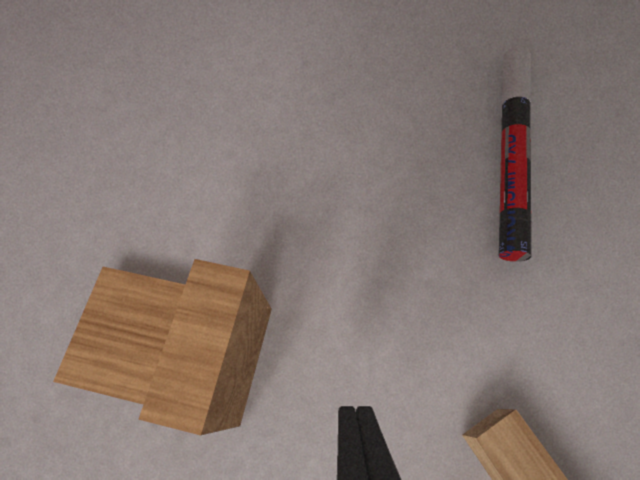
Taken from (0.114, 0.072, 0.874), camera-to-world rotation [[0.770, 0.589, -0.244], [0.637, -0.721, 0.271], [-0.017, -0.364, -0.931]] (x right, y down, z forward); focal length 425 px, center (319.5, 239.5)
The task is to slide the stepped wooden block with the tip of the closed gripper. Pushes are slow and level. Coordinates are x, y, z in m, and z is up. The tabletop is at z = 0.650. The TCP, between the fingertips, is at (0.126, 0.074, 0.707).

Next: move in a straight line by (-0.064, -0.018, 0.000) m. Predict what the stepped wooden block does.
It slides along with almost no turn.

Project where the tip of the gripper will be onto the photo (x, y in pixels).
(196, 349)

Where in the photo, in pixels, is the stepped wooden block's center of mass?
(190, 346)

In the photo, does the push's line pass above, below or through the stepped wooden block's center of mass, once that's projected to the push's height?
Through it

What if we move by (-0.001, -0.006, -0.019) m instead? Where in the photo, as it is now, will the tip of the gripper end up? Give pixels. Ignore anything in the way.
(342, 434)

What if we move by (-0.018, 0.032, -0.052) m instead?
(360, 343)

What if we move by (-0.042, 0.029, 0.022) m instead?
(314, 277)

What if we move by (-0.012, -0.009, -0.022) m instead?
(315, 420)
